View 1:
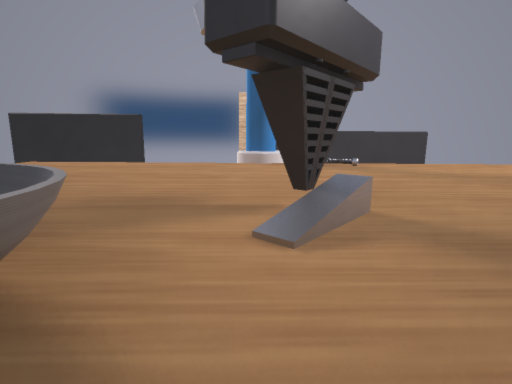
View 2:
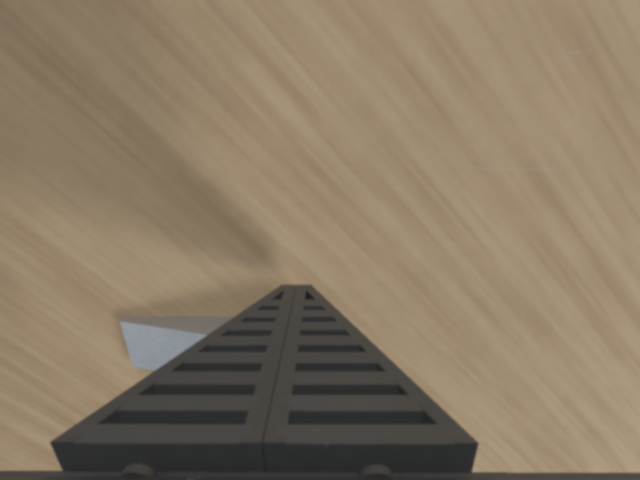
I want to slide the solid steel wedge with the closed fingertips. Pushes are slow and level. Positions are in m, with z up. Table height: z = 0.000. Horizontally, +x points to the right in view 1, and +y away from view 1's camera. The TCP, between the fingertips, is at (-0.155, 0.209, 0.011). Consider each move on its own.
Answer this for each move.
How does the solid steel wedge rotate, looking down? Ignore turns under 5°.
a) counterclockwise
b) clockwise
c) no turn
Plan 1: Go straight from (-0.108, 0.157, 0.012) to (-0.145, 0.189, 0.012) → a
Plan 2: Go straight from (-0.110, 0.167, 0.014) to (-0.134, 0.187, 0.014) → a
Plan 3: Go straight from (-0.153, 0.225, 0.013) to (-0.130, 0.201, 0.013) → b
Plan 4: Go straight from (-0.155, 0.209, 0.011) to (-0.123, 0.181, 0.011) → b
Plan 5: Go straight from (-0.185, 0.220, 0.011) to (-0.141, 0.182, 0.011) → b
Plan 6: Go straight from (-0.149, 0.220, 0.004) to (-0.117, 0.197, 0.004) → b
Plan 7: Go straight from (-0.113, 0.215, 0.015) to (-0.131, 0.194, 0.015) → c
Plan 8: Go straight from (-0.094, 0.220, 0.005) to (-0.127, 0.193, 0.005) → c
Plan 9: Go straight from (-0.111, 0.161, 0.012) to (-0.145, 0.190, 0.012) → a
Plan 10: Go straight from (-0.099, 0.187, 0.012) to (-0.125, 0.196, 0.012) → a
